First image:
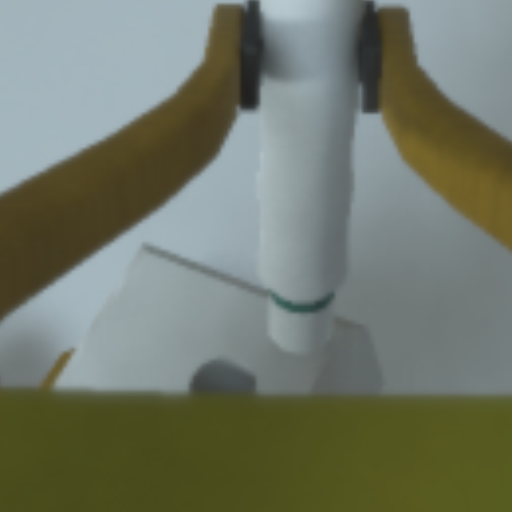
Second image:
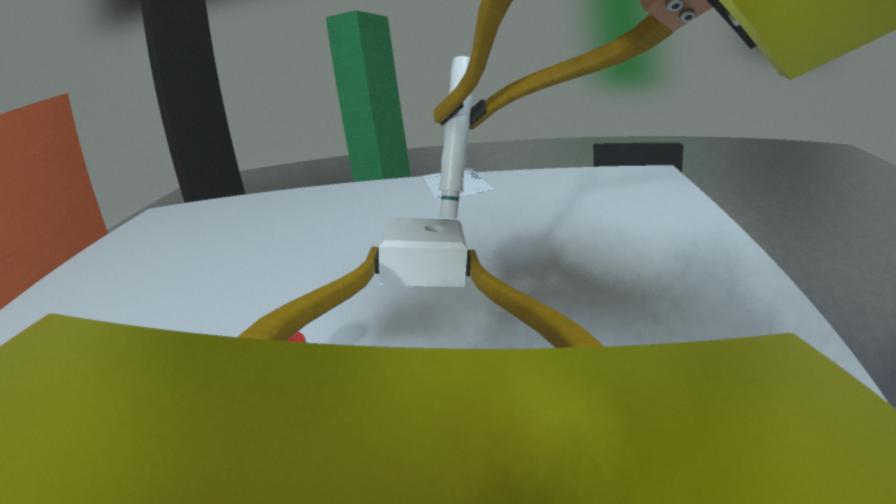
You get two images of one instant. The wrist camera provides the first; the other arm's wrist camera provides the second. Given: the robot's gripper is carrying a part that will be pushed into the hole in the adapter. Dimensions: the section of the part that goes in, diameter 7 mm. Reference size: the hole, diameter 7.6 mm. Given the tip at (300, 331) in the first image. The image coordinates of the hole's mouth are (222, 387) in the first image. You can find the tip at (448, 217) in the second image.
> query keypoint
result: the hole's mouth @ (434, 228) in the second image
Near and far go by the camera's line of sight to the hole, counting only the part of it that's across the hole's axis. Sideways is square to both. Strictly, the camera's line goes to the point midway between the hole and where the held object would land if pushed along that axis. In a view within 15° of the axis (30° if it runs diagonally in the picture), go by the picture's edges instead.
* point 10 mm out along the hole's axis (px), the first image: (202, 346)
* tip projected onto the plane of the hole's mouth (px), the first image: (303, 337)
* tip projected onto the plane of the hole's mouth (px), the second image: (448, 221)
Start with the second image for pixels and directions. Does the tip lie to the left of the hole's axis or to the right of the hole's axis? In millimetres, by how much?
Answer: right, 4.9 mm
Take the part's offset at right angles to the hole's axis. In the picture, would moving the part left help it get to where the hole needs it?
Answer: Yes
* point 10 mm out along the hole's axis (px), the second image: (435, 202)
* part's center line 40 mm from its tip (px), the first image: (310, 49)
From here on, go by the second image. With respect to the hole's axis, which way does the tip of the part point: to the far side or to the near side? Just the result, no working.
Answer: near side
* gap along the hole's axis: 1.5 mm
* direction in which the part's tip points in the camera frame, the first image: [-0.05, 0.81, 0.59]
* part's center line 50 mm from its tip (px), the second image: (460, 93)
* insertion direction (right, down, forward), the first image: [0.14, 0.64, 0.75]
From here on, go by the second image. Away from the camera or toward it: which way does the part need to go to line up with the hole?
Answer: toward
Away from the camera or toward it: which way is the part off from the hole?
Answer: away
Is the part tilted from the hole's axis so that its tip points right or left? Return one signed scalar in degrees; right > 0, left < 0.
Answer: -3
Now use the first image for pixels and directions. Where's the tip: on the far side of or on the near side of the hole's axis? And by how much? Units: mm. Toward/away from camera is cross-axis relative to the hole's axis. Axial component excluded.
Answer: far side, 2.0 mm
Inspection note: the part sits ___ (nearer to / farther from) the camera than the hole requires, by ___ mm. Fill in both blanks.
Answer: Farther from, 2.0 mm
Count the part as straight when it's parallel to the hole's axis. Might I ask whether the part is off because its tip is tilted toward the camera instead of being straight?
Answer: Yes
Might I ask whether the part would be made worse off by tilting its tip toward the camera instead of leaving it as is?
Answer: Yes
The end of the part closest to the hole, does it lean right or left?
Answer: It leans left.
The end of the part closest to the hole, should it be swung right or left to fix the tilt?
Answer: It should be swung right.
